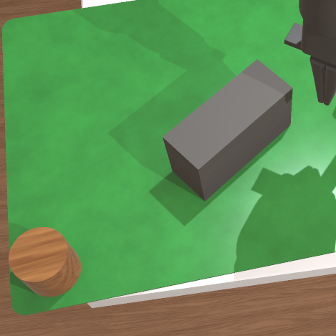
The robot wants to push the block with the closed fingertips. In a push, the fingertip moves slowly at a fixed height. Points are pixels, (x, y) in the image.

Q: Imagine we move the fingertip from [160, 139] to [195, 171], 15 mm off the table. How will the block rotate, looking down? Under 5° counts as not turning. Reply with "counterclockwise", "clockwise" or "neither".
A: counterclockwise
